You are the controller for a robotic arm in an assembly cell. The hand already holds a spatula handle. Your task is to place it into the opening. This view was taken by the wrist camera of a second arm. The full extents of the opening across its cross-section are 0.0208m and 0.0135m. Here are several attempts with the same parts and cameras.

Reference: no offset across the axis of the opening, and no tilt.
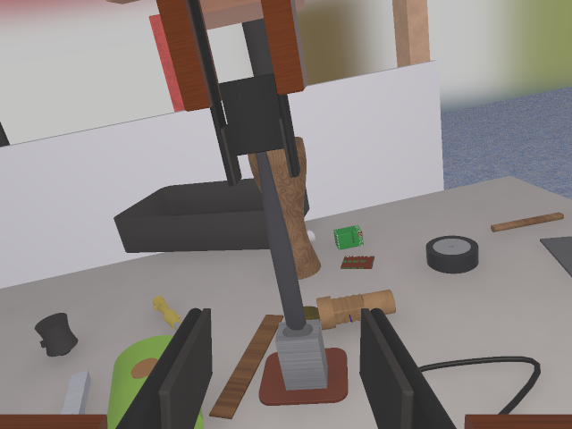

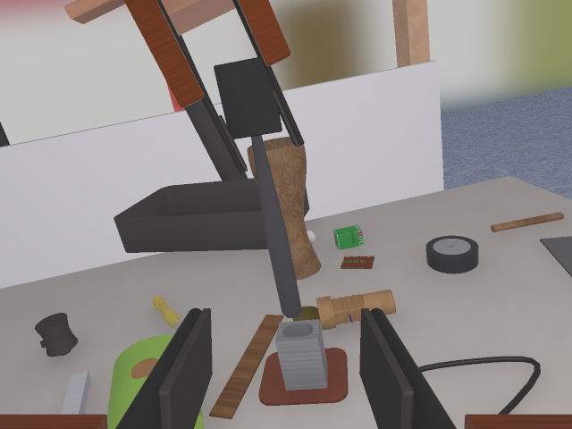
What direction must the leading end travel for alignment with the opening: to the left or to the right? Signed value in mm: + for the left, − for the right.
-1.2
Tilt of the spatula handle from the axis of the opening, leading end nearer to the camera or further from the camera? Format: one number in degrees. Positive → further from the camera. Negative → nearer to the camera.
0
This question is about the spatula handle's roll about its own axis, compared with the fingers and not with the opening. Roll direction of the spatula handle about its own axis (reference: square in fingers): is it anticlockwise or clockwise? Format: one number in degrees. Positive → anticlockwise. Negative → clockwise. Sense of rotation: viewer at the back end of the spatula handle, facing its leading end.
-15

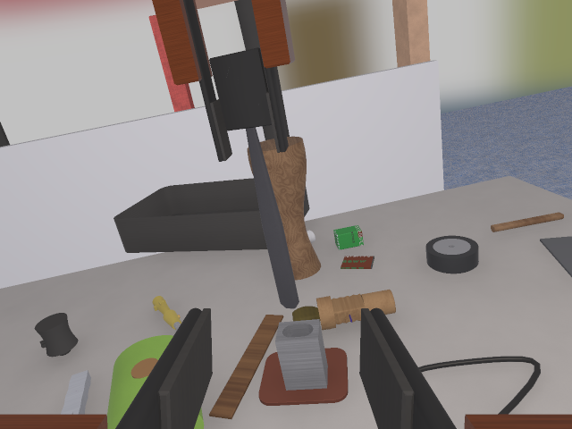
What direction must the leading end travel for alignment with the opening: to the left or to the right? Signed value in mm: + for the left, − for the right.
-1.4
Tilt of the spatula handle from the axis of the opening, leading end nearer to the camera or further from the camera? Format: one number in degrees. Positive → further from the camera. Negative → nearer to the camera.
0
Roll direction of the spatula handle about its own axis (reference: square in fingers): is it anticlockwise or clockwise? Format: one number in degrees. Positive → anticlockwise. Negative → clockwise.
-15

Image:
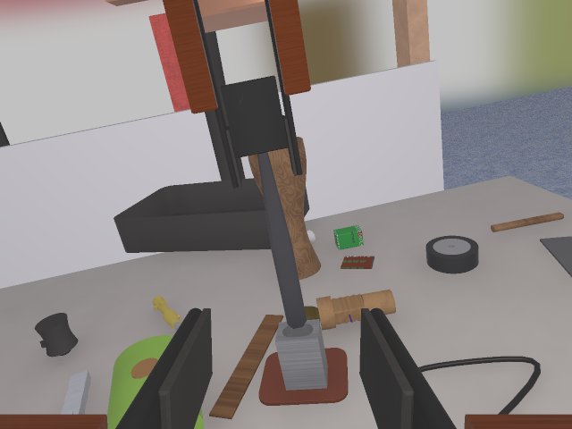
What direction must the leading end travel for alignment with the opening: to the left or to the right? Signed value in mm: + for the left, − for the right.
0.7
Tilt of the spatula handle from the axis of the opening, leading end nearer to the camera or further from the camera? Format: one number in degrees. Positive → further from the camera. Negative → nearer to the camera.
0
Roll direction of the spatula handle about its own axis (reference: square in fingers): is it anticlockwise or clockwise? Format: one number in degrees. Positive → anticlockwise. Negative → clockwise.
1

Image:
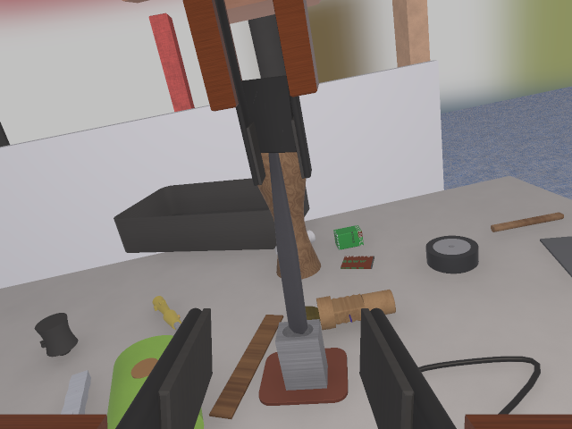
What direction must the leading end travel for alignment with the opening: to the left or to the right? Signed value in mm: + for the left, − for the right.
0.5
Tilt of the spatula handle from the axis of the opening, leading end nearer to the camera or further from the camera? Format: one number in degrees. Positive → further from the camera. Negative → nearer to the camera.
-1
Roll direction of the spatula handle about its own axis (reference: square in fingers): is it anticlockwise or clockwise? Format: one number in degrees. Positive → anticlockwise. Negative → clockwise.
-21

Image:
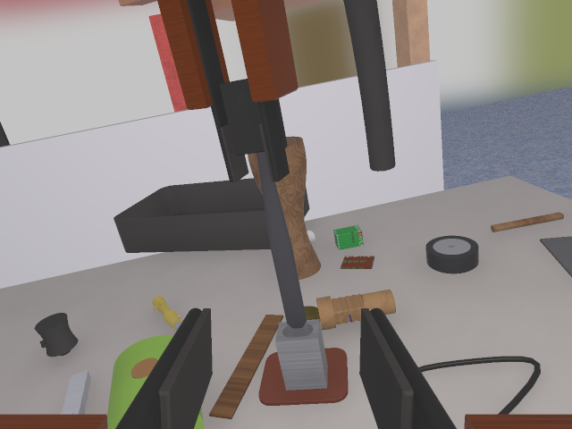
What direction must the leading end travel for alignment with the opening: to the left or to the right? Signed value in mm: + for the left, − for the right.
0.5
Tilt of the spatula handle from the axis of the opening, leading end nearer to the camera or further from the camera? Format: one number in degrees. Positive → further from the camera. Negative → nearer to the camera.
0
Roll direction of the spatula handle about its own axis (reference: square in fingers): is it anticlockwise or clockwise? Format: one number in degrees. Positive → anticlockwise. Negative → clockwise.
21

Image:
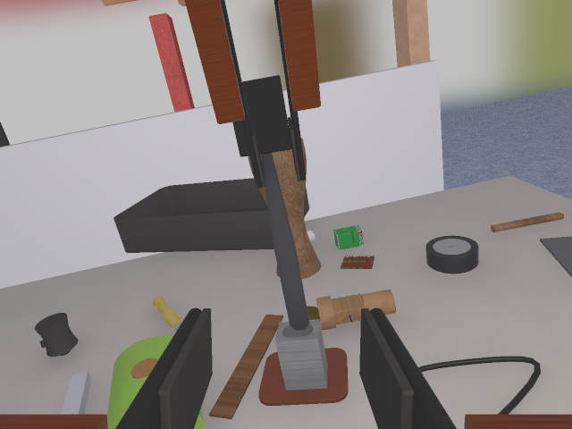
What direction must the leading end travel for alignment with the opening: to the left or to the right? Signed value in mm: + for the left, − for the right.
2.1
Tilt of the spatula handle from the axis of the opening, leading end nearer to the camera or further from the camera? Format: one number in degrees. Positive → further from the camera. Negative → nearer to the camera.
0
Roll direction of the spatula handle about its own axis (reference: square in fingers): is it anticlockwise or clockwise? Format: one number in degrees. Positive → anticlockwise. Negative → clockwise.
-9

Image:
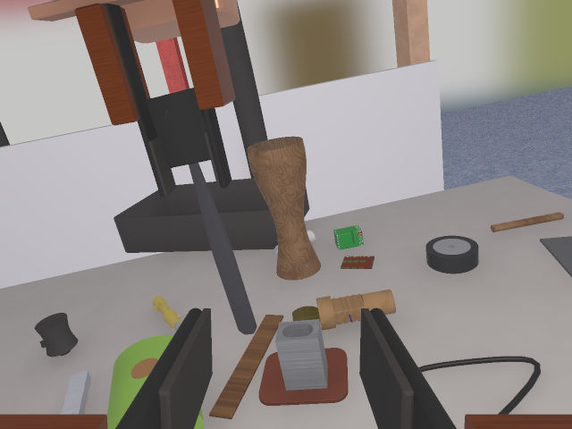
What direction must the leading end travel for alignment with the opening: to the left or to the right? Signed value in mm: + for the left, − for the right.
-32.1
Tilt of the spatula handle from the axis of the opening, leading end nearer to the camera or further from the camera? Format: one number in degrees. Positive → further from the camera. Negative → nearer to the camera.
-1
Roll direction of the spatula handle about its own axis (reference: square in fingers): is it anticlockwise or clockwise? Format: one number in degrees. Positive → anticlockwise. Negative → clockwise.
-4
